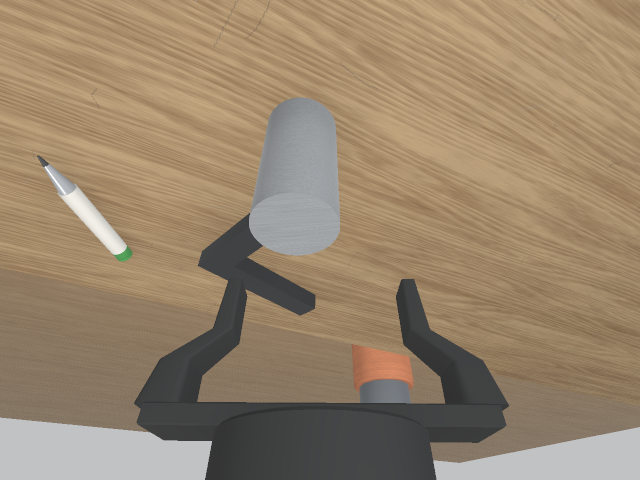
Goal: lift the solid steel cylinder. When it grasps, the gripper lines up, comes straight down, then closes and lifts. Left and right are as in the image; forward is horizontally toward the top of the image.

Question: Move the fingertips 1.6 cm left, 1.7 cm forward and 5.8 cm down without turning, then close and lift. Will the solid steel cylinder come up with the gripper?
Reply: No
